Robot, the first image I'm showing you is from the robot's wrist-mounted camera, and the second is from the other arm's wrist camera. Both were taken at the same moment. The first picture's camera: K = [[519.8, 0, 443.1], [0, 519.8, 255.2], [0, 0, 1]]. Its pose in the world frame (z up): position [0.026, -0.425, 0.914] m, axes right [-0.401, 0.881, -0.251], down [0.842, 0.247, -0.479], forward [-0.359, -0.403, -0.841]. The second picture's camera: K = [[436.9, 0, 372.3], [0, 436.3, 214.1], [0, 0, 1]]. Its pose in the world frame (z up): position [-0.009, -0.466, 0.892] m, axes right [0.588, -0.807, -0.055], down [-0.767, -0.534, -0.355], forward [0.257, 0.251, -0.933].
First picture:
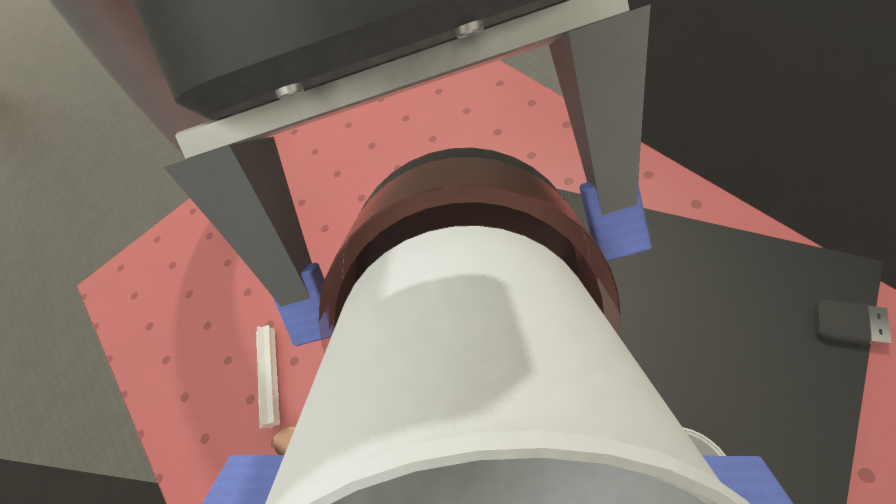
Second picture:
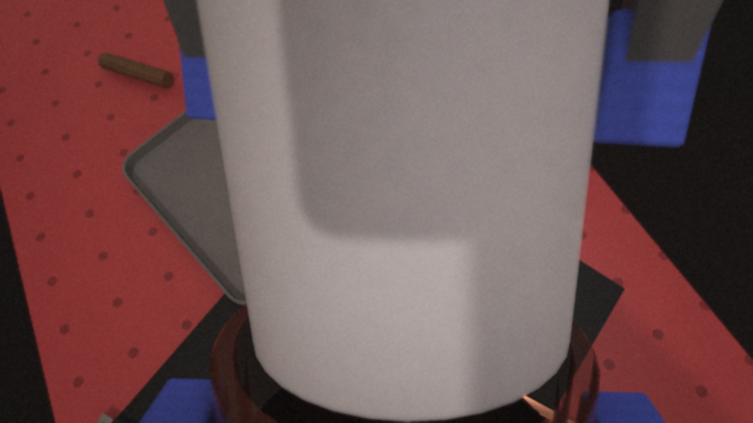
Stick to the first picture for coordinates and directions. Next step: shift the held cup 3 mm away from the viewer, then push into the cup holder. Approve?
No. That move goes the wrong way. Swing the held cup's tail end 2° to the left, pivoting on its leading end. Move the held cup 3 mm toward the viewer. Then guide it straight in.
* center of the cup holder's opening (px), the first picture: (468,331)
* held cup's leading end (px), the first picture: (467,347)
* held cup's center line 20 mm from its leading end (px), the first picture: (474,408)
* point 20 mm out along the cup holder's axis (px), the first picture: (471,389)
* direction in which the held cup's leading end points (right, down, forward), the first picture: [-0.02, -0.38, 0.93]
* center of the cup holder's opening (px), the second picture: (399,327)
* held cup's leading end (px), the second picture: (406,313)
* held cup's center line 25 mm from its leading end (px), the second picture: (402,179)
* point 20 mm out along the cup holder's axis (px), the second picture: (400,220)
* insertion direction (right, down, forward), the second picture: [0.01, 0.96, 0.28]
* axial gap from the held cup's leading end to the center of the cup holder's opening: 1 mm
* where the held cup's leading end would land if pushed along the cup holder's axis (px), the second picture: (406,318)
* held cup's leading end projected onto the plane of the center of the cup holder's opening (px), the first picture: (466,344)
